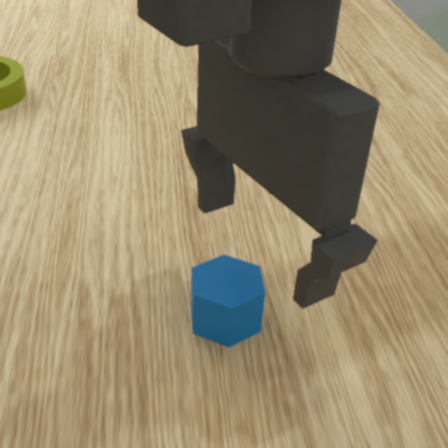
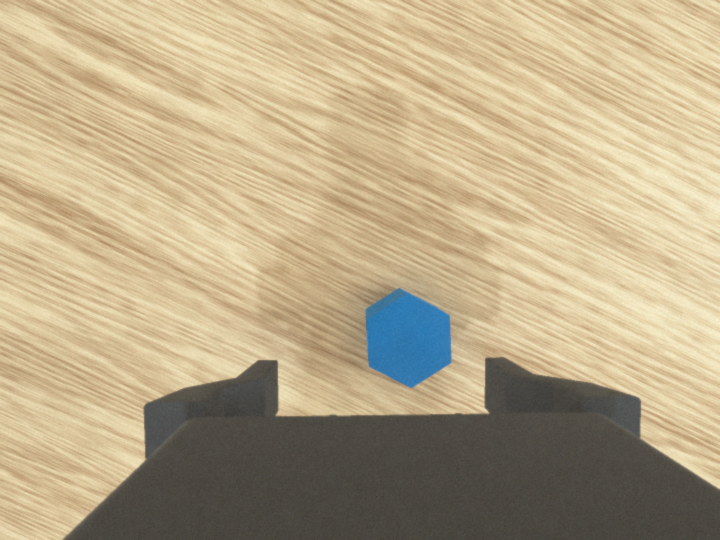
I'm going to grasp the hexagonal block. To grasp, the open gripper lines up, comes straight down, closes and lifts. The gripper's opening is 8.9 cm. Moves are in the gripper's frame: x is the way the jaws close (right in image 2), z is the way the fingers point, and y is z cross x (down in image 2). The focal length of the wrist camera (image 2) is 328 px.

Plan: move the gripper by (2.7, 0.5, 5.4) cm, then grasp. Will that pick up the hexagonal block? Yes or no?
Yes
